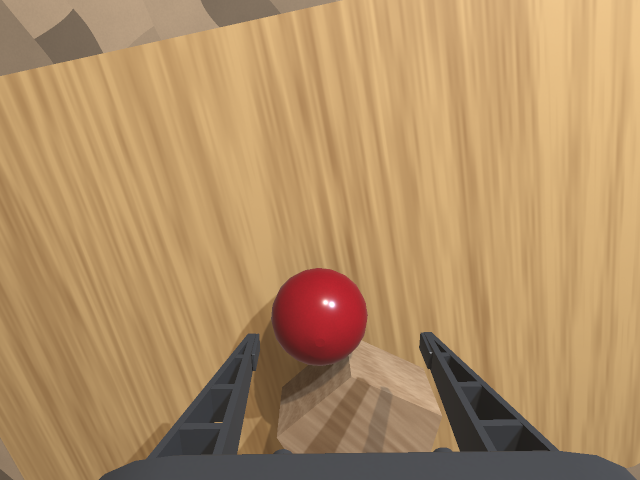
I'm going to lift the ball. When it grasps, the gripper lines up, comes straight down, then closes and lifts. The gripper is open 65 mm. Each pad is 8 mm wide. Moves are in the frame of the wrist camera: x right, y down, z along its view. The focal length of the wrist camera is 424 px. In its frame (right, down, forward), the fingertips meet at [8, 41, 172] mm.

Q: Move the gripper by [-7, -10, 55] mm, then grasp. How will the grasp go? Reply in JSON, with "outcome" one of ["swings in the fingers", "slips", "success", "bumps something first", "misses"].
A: {"outcome": "success"}

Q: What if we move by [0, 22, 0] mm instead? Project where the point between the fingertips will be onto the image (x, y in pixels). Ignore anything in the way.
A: [339, 394]

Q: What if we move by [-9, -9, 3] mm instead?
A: [317, 316]

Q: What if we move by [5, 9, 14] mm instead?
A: [349, 353]

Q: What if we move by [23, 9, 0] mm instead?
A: [395, 363]
